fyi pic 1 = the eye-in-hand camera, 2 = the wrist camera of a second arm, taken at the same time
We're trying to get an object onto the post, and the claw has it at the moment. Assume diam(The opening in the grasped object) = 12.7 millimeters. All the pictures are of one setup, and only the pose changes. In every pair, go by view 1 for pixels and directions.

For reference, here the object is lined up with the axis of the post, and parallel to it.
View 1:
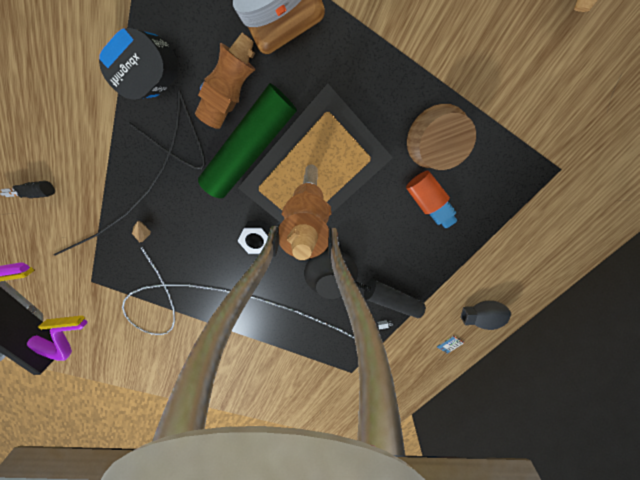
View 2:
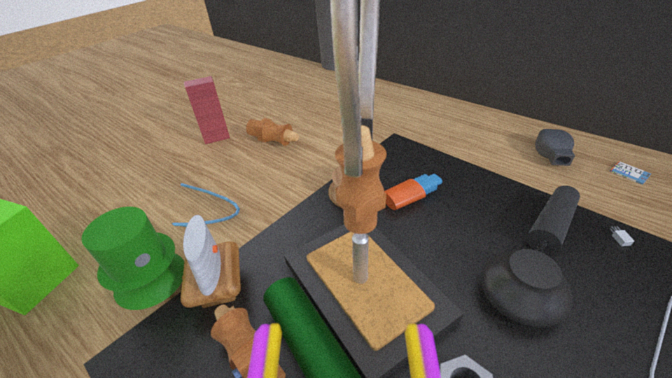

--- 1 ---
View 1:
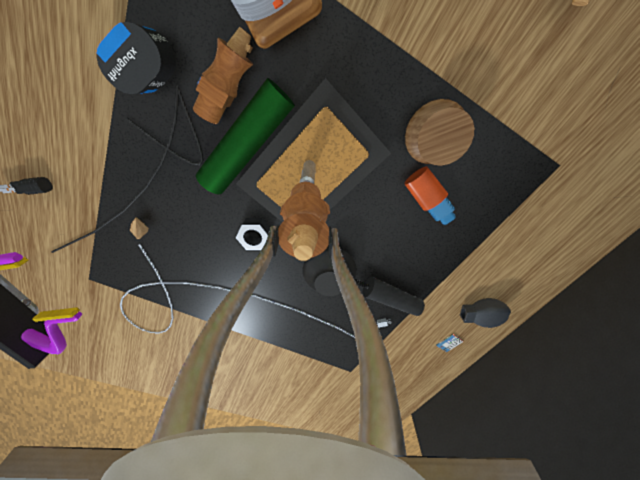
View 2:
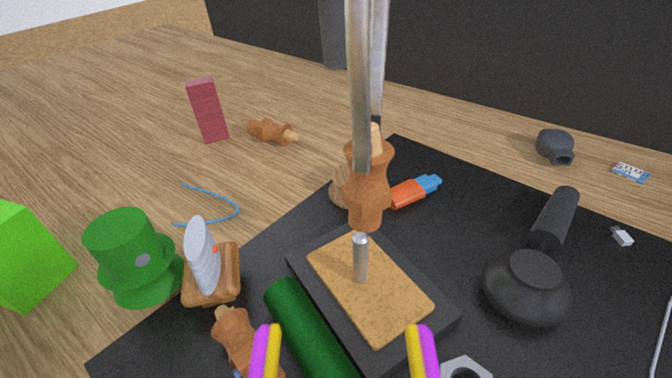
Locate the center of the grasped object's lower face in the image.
(305, 195)
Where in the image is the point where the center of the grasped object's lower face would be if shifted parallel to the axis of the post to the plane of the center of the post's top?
(306, 188)
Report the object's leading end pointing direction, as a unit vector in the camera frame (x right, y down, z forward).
[-0.03, -0.54, 0.84]

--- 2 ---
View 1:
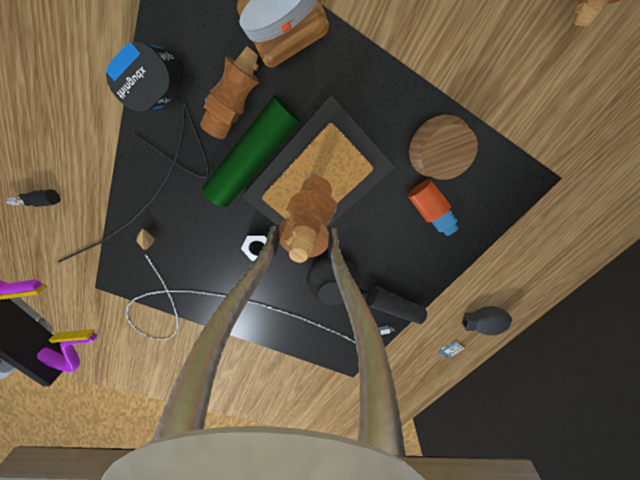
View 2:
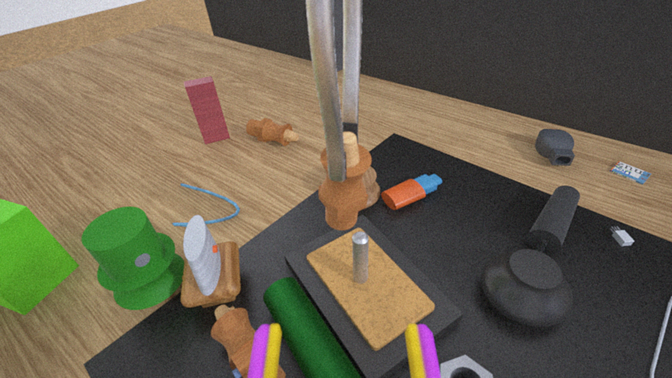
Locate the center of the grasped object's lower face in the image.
(316, 190)
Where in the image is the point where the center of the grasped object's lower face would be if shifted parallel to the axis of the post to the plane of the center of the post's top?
(316, 184)
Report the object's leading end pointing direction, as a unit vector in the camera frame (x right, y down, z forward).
[0.12, -0.60, 0.79]
